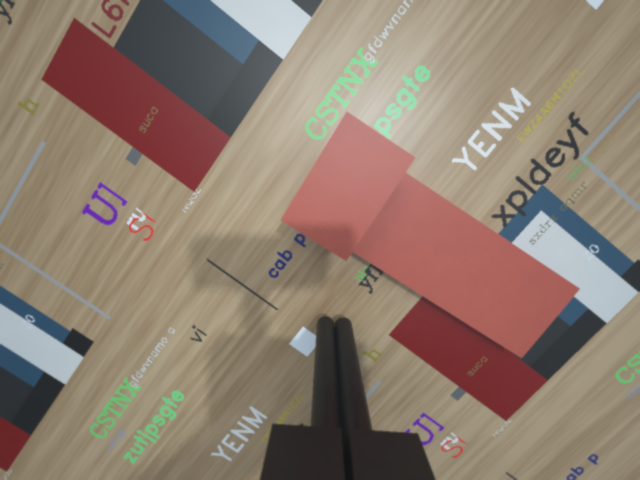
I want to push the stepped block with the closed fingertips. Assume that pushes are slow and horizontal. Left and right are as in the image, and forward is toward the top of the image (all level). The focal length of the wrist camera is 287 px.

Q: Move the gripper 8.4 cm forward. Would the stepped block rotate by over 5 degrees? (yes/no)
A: yes

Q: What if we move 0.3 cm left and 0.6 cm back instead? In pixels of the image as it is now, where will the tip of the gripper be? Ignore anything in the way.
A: (328, 340)

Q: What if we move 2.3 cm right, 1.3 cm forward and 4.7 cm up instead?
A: (393, 358)
